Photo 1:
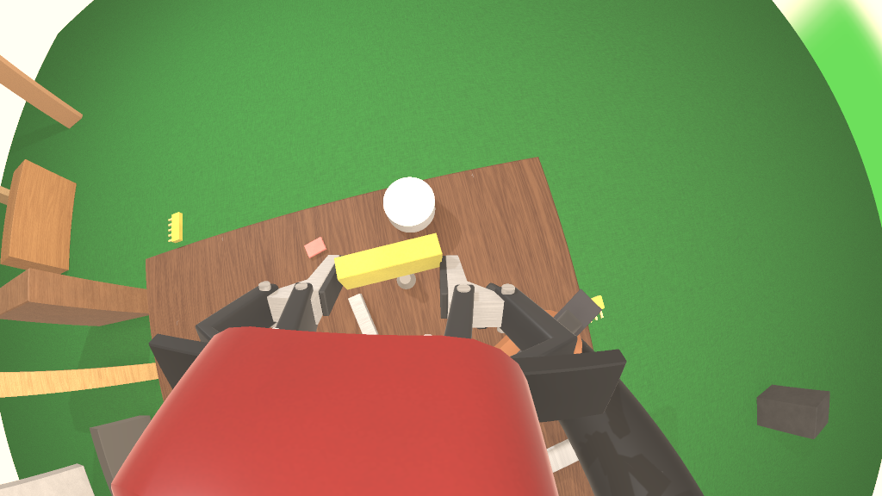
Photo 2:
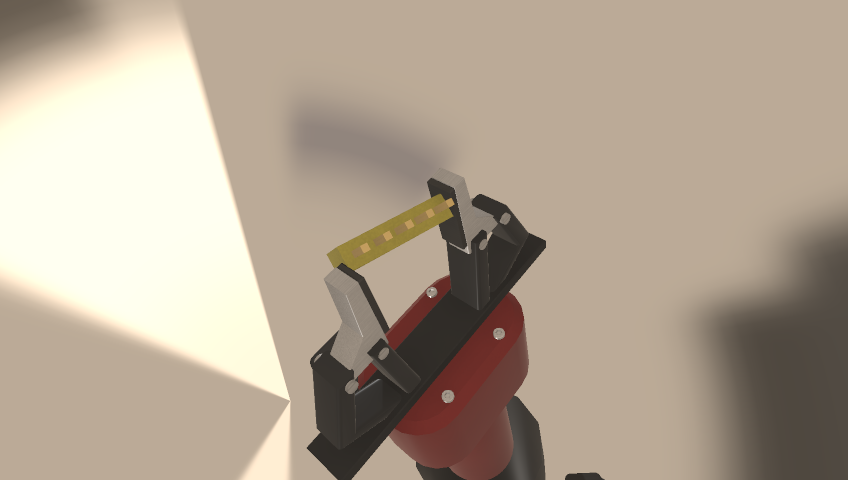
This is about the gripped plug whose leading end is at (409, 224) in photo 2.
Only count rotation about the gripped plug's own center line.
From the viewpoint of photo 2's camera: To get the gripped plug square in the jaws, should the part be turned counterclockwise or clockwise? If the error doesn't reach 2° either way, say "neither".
counterclockwise
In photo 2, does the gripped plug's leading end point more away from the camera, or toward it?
toward
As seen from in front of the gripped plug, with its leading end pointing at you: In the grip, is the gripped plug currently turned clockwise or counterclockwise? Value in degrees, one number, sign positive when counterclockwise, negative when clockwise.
-15.0
